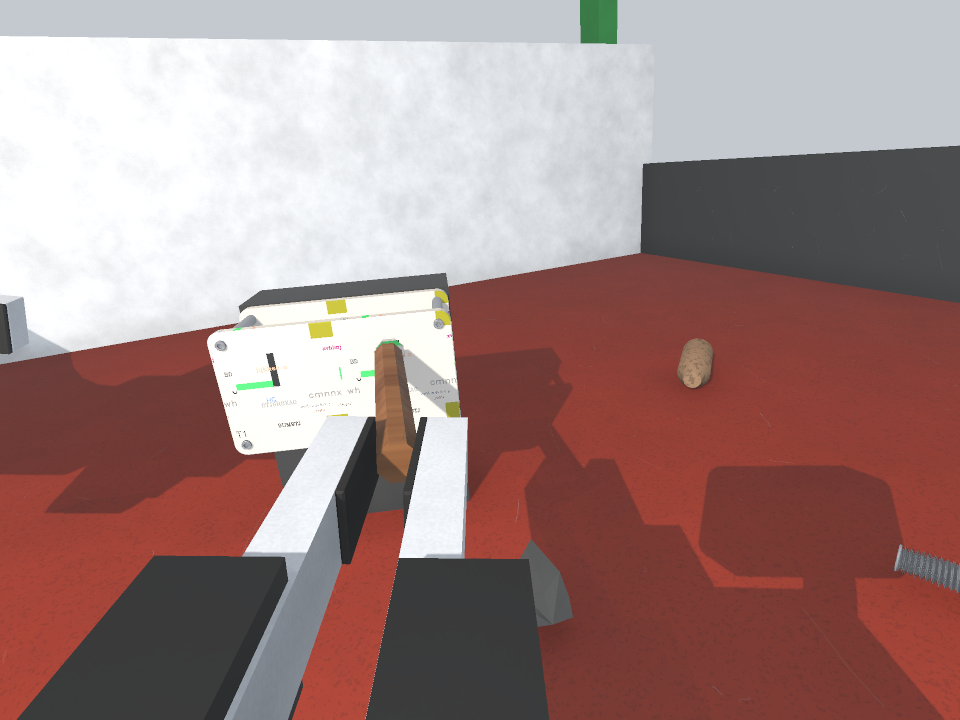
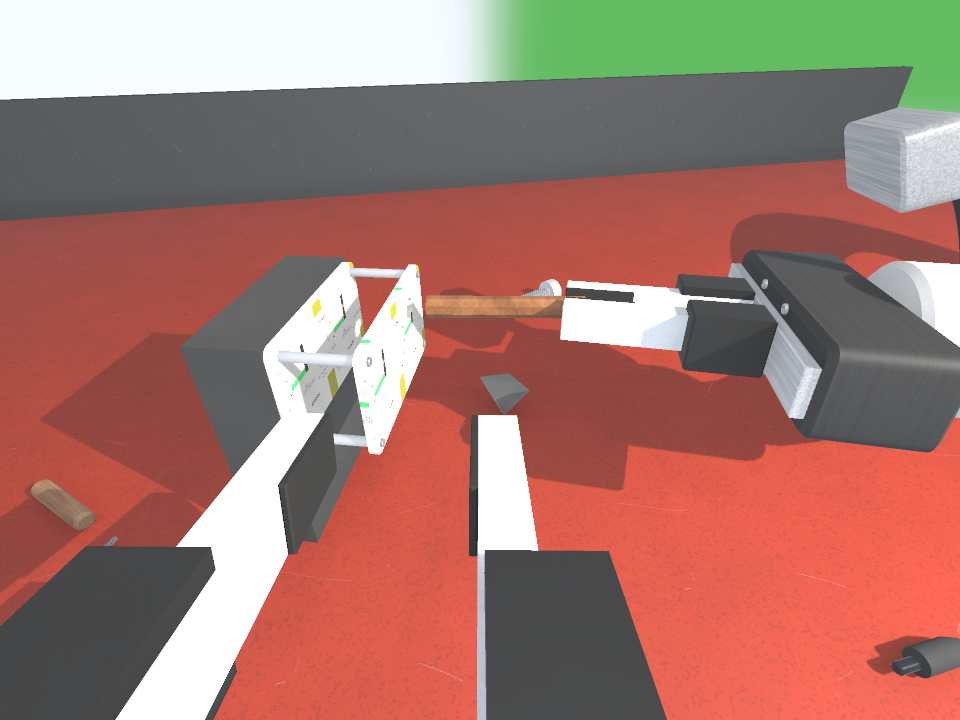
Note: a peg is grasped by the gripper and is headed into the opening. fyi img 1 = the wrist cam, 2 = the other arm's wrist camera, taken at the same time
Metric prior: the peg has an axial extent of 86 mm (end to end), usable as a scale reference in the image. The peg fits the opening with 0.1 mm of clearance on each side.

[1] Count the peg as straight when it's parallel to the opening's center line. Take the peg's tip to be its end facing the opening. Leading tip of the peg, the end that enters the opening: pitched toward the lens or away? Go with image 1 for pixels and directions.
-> Away
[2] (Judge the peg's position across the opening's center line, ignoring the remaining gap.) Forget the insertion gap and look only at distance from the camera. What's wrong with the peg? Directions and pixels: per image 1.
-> Too close to the camera.
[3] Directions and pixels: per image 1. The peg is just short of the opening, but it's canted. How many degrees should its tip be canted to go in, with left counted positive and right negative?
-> -6°
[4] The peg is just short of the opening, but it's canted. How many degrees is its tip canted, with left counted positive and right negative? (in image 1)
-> +6°
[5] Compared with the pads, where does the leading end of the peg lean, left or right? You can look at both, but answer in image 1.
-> Left
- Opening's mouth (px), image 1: (390, 352)
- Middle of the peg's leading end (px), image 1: (388, 356)
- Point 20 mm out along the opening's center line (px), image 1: (387, 369)
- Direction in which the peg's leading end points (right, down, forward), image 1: [-0.19, -0.33, 0.92]
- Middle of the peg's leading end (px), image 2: (426, 306)
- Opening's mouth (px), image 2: (409, 308)
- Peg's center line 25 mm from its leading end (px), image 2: (472, 306)
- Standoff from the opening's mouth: 10.0 mm
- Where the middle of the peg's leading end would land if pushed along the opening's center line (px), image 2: (409, 305)
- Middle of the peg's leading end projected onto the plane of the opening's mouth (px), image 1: (390, 348)
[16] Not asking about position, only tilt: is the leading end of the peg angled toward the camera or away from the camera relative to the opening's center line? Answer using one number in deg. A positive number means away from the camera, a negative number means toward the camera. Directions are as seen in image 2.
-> -5
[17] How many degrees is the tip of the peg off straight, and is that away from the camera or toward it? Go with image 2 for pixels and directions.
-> 5°, toward the camera
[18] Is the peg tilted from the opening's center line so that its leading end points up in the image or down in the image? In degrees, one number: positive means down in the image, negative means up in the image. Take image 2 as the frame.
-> 3
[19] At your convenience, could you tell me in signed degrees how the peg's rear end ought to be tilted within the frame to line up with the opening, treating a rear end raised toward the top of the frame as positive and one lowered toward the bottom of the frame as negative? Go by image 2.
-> -3°
